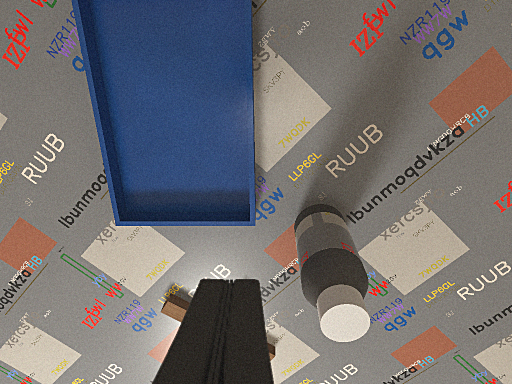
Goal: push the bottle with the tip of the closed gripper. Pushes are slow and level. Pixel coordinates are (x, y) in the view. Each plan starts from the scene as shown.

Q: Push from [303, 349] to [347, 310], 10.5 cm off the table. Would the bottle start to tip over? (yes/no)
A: yes

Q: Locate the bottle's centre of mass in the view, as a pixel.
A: [328, 259]

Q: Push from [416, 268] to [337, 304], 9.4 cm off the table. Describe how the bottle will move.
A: It starts to tip over.
